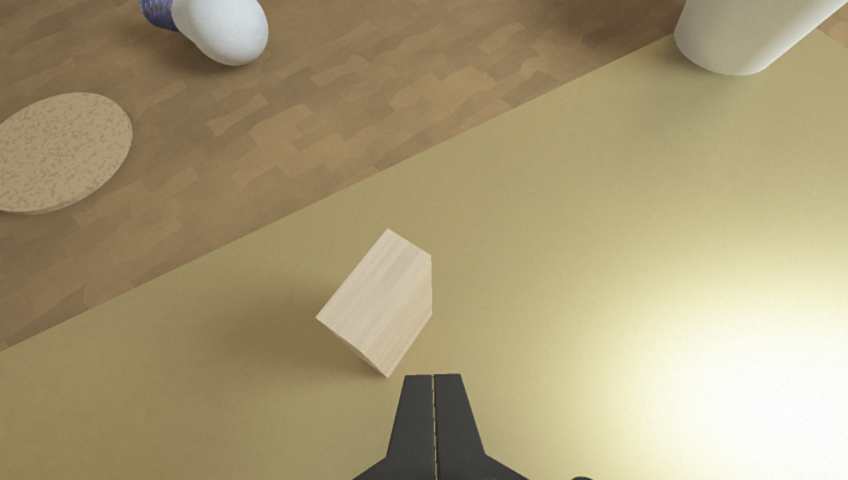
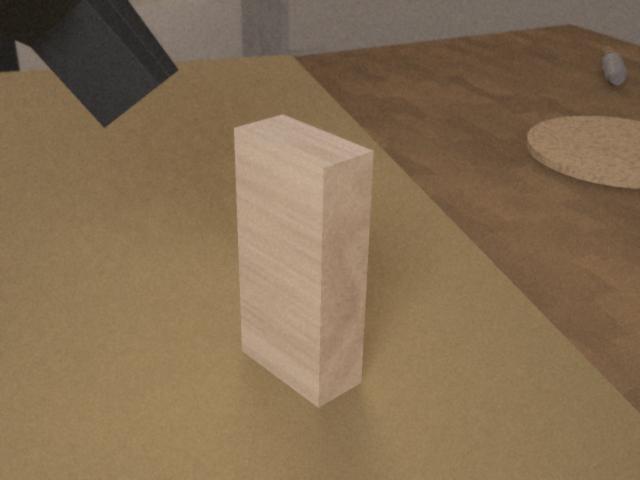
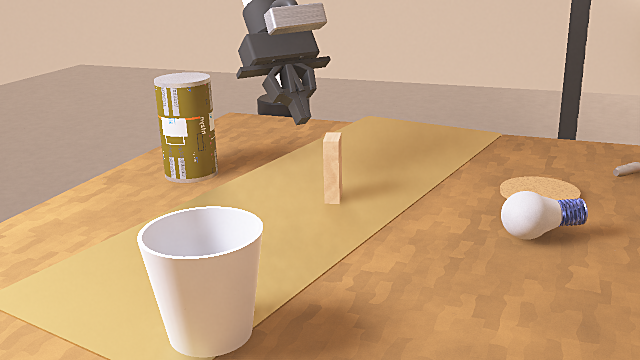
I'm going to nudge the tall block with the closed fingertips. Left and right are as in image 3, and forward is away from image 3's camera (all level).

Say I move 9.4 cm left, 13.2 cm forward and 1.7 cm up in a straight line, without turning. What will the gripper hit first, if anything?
Nothing
